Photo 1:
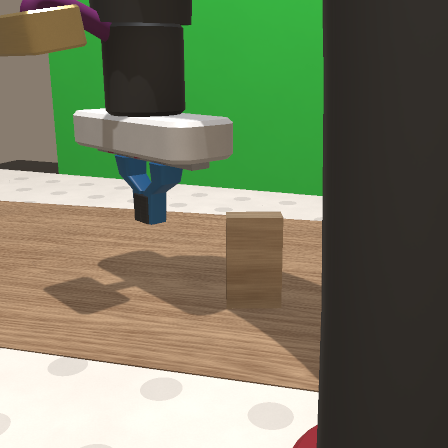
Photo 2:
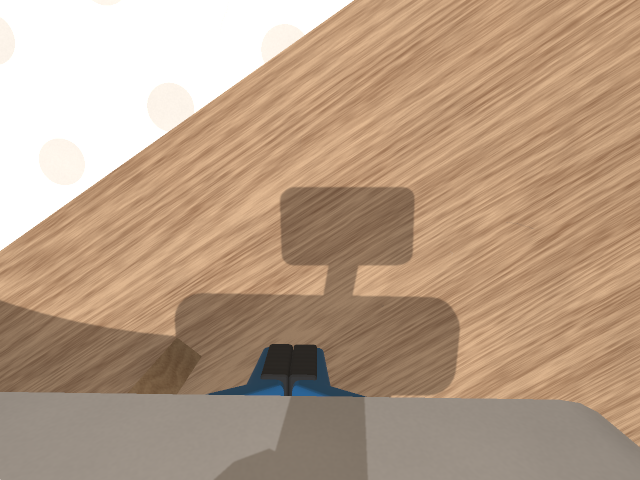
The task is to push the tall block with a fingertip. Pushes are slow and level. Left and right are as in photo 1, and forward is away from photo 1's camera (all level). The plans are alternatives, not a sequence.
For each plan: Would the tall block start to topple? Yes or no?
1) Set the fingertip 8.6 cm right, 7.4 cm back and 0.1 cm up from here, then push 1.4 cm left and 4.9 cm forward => Yes
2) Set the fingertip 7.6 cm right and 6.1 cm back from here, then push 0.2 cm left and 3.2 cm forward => Yes
